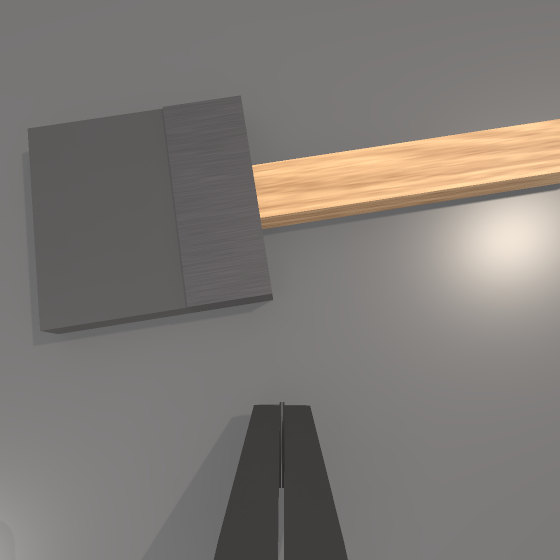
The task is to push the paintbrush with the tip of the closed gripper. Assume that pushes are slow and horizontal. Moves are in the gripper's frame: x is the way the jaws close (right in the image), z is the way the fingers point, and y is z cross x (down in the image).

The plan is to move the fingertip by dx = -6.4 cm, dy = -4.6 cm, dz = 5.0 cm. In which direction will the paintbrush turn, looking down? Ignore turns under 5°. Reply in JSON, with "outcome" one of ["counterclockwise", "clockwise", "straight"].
{"outcome": "clockwise"}

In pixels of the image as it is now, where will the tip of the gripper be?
(87, 199)
